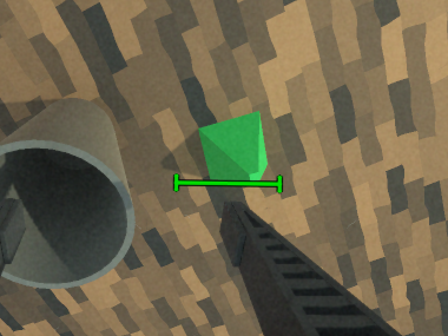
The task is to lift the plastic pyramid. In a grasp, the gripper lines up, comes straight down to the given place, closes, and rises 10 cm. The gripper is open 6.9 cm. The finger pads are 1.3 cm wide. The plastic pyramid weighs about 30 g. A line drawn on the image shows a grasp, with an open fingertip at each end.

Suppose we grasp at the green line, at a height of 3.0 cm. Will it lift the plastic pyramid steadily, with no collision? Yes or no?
No
